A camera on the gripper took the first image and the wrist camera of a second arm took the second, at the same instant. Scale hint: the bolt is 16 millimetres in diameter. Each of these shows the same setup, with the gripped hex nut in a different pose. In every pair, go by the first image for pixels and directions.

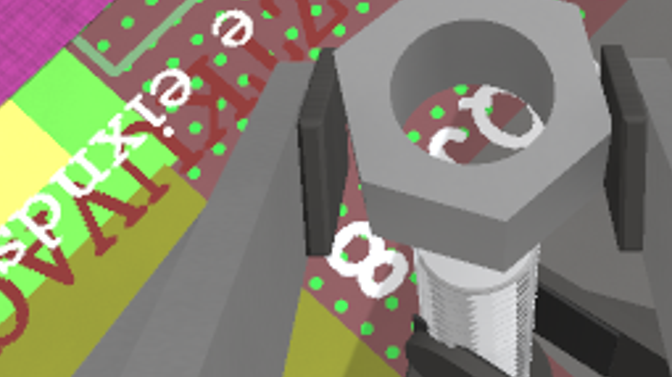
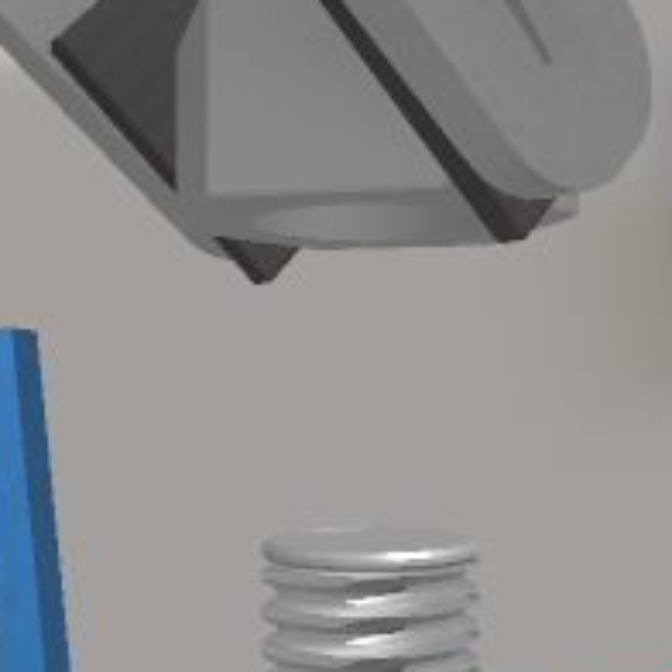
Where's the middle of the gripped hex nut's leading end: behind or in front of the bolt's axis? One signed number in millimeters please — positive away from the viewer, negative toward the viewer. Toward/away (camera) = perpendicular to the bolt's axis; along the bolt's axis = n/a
0.0
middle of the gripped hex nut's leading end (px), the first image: (474, 151)
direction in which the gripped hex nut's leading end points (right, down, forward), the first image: [-0.03, 0.38, 0.93]

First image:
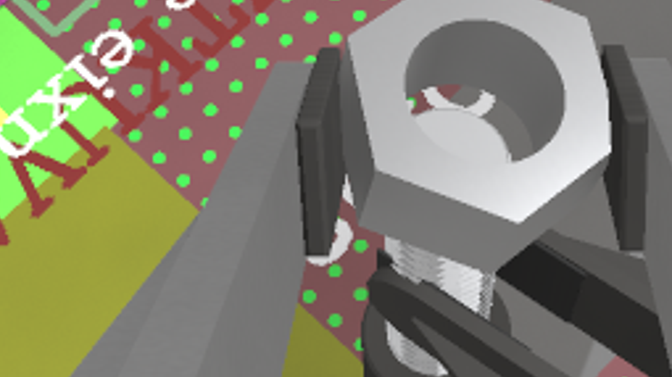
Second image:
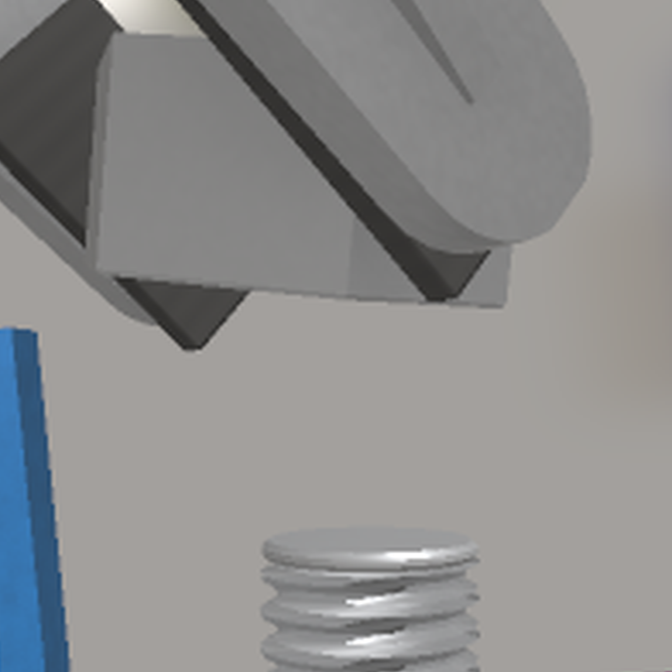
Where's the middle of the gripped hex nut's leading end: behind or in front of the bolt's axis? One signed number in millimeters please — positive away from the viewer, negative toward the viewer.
-7.4
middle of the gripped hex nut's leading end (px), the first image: (460, 151)
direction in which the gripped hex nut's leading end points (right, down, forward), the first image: [-0.24, 0.38, 0.89]
